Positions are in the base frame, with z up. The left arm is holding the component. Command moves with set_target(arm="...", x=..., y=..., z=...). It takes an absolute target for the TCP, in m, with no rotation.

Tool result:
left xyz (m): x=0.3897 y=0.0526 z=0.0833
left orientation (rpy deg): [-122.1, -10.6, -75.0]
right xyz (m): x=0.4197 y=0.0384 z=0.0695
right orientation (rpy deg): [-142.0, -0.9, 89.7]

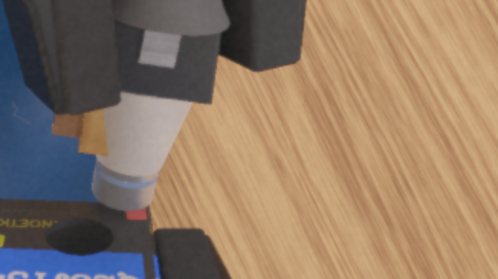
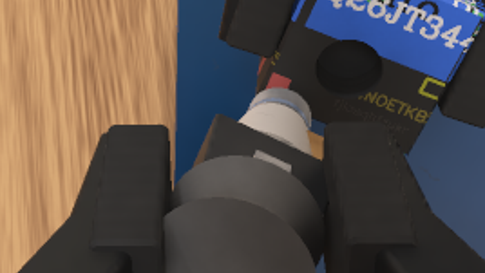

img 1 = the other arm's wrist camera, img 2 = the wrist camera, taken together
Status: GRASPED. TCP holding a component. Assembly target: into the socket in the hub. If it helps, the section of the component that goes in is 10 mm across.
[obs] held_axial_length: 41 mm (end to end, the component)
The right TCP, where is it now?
x=0.4197 y=0.0384 z=0.0695
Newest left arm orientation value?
[-122.1, -10.6, -75.0]
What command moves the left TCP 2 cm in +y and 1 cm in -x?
set_target(arm="left", x=0.3797, y=0.0726, z=0.0833)
